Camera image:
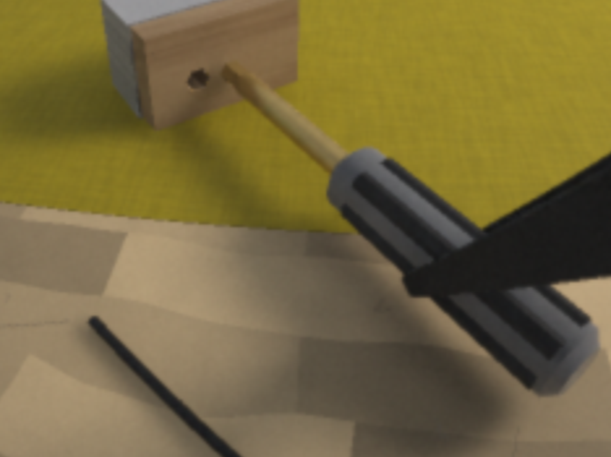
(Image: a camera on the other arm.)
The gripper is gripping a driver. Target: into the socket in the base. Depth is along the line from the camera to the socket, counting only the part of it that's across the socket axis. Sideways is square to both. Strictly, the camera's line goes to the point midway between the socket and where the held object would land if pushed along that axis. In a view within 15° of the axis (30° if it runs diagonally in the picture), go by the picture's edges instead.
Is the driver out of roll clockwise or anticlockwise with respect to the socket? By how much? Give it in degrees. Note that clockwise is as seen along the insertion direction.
Can't tell exactly from this view: somewhere between 24° clockwise and 10° anticlockwise. A closer look or another angle would help.

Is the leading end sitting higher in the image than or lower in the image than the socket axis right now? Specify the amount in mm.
Higher, 9.4 mm

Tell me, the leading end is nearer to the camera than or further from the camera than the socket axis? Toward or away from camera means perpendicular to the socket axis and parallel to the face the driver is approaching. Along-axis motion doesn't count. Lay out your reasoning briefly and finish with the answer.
Leading end at (230, 70), socket at (198, 80)
Gap along the axis ≈ 0.2 mm
Pushed straight in, it lands at (229, 70)
Its miss has a component of 16.3 px further from the camera
Scale that way ≈ 2.33 px/mm
Offset = 16.3 / 2.33 = 7.0 mm
Final answer: Further

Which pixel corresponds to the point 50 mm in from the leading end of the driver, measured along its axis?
(320, 148)

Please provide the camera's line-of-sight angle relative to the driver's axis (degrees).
41°

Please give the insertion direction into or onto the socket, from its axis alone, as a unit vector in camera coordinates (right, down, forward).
[-0.50, -0.45, 0.74]

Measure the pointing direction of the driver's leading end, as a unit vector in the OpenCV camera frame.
[-0.50, -0.44, 0.74]

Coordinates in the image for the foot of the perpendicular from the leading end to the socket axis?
(198, 80)

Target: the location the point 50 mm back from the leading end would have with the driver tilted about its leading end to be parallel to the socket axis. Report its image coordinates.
(320, 149)
